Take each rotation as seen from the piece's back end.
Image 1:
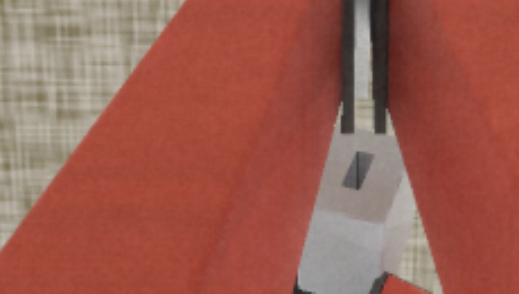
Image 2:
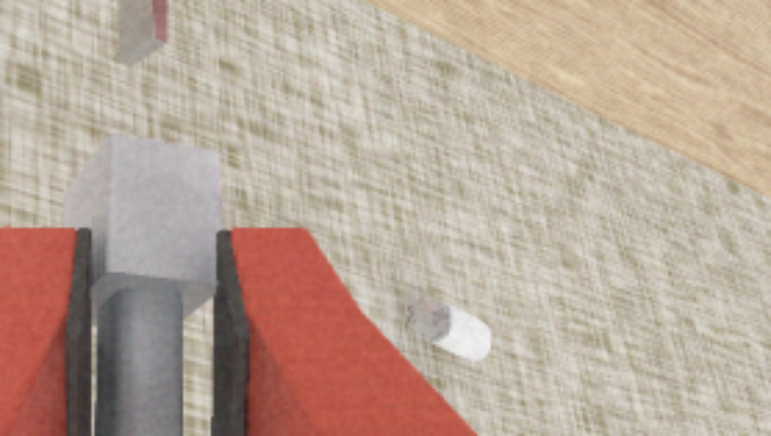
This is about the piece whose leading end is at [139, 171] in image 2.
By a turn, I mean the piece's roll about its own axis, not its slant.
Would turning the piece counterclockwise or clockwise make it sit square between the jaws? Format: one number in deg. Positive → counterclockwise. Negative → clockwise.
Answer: 19.0
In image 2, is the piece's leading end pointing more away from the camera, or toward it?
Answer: Away
